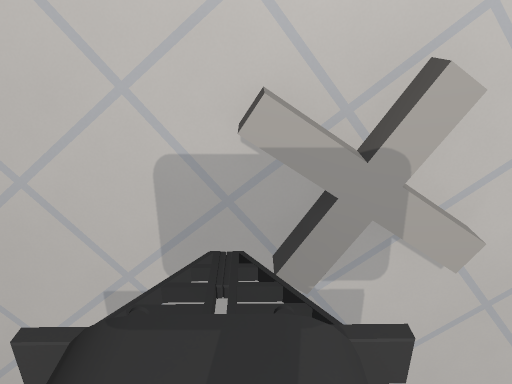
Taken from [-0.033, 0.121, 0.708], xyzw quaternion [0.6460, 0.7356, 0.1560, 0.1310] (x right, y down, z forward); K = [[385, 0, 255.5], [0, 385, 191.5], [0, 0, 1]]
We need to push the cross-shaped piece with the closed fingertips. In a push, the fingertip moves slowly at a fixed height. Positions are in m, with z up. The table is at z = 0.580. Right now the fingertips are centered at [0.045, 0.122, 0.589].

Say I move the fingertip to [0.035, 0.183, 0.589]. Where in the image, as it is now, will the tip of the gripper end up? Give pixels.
[397, 252]

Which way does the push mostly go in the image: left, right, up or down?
right

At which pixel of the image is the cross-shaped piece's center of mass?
[364, 184]

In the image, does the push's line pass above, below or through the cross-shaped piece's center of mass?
Below it

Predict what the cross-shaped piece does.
It slides, and turns counterclockwise by about 50° (seen from above).

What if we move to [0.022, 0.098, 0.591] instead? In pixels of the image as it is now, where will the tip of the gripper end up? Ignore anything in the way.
[163, 193]

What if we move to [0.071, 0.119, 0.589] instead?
[213, 311]
